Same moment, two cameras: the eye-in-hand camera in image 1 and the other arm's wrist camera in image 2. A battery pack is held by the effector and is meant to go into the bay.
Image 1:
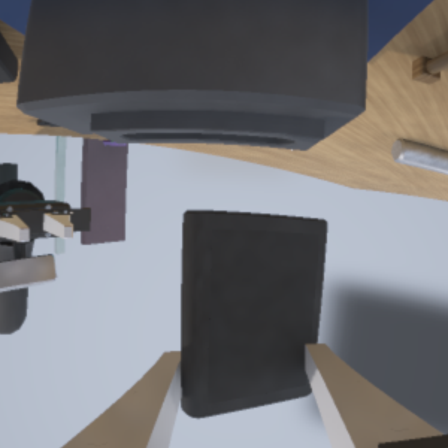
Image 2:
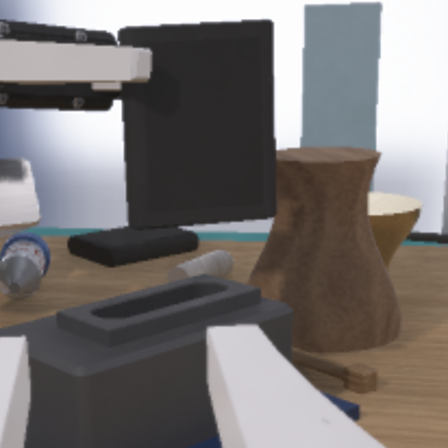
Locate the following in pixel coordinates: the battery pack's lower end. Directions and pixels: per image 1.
x=261, y=213
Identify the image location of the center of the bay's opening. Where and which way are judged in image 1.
x=208, y=137
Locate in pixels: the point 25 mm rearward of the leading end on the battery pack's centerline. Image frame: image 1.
x=256, y=296
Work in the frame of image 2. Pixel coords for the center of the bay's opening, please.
x=161, y=298
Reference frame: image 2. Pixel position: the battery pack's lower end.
x=202, y=222
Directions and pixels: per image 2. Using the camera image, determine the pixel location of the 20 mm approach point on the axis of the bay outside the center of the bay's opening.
x=160, y=235
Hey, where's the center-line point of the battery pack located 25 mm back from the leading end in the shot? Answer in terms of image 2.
x=199, y=141
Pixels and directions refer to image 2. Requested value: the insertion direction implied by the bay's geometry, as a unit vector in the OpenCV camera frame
[0.04, 0.96, 0.29]
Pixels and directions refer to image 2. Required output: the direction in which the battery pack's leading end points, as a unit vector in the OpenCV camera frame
[0.06, 0.97, 0.23]
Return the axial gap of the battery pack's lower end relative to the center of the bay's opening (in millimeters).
21.7 mm
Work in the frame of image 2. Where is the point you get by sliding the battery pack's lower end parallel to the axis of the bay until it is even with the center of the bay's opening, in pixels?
x=203, y=289
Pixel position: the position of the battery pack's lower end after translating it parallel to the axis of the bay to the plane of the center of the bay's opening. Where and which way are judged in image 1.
x=266, y=141
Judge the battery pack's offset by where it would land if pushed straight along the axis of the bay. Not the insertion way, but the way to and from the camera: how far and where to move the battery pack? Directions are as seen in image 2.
10.5 mm closer to the camera
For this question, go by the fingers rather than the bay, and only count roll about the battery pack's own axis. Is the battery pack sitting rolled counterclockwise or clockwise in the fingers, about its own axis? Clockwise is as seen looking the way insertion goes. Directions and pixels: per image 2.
clockwise
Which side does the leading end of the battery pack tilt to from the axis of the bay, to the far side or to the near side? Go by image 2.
near side
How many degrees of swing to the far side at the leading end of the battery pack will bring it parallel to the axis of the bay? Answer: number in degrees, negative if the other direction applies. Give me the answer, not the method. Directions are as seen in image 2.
3
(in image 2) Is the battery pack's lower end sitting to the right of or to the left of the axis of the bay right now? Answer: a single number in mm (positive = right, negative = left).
13.2
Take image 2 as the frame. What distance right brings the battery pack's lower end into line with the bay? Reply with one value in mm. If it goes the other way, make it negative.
-13.2
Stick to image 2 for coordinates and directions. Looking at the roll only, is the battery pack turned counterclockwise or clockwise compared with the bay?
clockwise
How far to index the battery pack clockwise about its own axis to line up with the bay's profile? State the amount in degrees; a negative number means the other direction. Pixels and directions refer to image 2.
-28
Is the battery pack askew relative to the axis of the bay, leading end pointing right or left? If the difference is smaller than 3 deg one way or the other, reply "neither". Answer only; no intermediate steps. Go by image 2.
neither
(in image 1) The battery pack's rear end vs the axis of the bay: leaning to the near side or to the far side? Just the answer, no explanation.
near side
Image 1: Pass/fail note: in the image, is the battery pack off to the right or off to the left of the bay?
Off to the right
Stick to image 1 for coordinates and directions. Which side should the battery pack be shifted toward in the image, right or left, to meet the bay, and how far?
Left, 16.8 mm
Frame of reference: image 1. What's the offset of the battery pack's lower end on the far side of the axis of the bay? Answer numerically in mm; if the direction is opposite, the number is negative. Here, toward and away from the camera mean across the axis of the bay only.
1.0
